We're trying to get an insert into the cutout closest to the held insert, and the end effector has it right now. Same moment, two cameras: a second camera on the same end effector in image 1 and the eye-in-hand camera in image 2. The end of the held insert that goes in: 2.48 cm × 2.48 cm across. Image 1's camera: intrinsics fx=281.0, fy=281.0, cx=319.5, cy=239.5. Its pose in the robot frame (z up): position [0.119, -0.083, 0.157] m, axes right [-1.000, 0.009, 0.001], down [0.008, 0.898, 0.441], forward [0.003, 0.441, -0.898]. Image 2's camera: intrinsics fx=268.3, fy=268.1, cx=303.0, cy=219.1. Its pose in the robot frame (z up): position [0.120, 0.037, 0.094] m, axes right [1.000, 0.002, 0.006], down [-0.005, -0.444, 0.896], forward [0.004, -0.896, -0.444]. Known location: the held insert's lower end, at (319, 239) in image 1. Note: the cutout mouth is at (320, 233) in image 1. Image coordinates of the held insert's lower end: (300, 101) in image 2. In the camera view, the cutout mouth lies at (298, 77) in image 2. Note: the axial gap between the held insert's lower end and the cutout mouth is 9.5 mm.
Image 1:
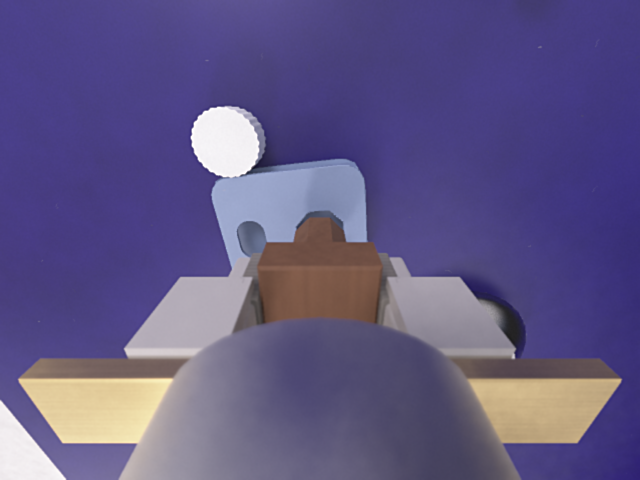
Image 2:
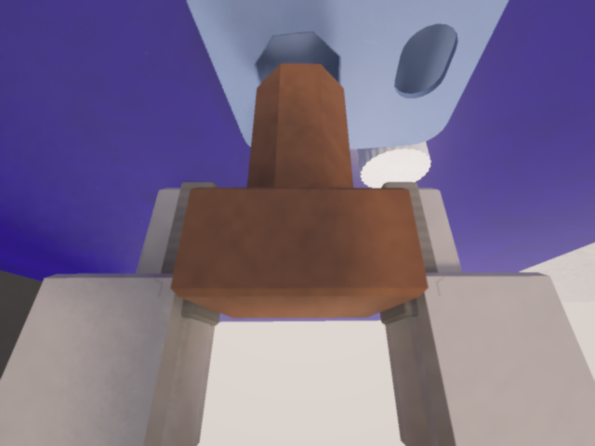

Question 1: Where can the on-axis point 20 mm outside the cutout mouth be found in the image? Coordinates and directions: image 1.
(321, 250)
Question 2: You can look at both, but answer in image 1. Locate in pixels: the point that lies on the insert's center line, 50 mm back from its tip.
(319, 298)
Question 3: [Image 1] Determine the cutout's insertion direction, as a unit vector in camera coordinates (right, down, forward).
[0.00, -0.44, 0.90]
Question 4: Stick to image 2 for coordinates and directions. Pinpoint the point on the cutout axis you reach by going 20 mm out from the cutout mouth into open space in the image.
(298, 124)
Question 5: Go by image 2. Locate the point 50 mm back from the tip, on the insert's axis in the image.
(300, 262)
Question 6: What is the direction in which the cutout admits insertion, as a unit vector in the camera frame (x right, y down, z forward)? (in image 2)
[-0.01, -0.90, 0.44]
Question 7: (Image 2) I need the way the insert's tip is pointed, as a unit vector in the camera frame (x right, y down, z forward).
[0.00, -0.91, 0.42]
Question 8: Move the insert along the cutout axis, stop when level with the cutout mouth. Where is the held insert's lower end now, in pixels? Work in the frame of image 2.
(300, 80)
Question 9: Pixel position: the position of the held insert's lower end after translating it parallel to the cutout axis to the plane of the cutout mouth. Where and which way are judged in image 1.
(319, 232)
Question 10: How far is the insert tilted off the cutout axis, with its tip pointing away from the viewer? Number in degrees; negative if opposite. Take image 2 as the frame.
-1.3
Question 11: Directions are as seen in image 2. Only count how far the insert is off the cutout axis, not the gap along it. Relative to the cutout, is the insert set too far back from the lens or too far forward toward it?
Too far back from the lens, 1 mm.
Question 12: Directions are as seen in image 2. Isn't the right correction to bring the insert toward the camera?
Yes
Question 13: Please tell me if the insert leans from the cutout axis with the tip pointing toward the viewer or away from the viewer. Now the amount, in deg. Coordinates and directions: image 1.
Away, 1.3°
